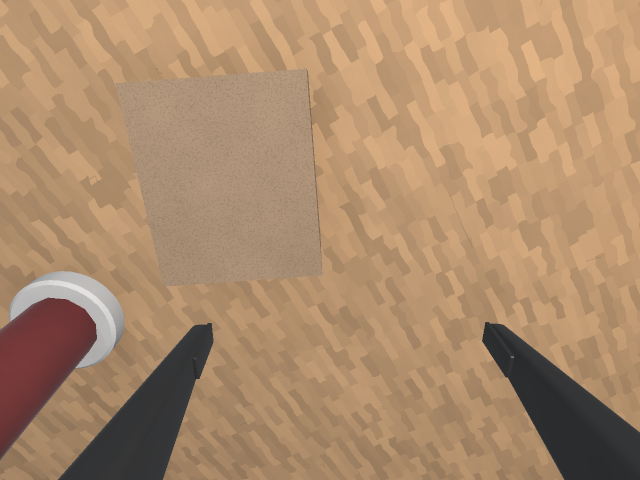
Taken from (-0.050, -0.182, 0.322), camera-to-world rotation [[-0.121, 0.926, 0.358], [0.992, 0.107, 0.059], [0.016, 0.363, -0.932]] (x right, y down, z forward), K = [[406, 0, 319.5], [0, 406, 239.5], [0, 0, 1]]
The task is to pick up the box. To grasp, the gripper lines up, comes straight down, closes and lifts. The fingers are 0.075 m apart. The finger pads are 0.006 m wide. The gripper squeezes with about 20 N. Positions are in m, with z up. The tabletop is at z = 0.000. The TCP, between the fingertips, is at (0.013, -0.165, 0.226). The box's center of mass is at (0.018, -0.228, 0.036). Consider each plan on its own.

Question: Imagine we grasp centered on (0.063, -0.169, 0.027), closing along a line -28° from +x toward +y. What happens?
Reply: It slips out of the fingers as they lift.

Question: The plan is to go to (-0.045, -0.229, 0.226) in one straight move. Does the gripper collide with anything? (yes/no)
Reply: no

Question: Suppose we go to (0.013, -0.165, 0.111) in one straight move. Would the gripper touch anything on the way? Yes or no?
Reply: No

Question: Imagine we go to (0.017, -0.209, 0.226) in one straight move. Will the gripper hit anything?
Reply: No.
